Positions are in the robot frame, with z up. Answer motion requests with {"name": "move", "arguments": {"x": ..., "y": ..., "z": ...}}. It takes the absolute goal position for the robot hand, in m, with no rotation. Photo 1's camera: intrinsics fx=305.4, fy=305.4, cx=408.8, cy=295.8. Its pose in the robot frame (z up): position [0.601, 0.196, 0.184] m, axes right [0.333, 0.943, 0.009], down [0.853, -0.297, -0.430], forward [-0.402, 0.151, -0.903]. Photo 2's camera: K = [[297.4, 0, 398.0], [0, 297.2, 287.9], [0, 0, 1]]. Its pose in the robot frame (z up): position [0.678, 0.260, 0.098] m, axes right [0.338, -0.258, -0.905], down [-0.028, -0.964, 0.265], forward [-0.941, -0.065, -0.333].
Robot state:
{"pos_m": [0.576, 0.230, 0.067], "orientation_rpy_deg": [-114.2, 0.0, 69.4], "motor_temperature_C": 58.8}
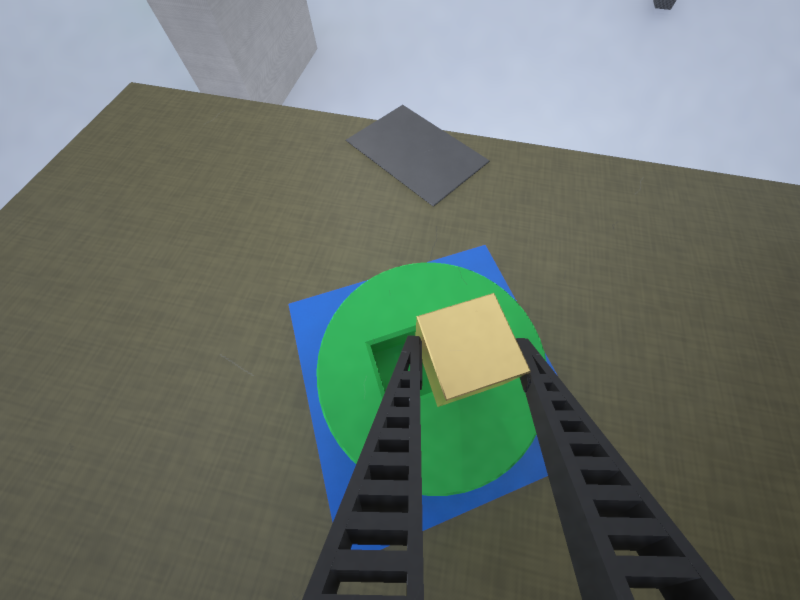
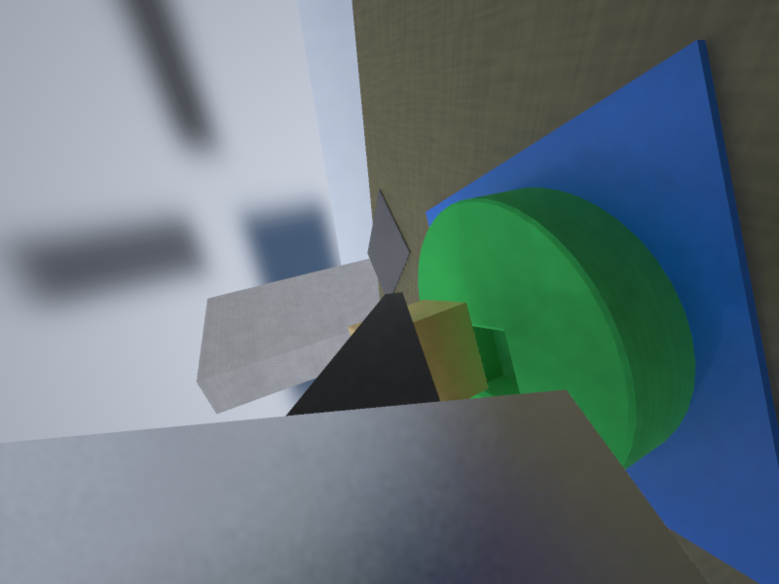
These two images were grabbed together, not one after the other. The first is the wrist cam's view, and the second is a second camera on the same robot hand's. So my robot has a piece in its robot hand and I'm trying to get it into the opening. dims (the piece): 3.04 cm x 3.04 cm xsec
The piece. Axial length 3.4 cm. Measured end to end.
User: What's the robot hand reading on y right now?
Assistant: 0.230 m
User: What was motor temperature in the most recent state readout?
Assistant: 58.8 C
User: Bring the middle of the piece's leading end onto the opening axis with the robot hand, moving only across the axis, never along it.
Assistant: {"name": "move", "arguments": {"x": 0.566, "y": 0.211, "z": 0.067}}
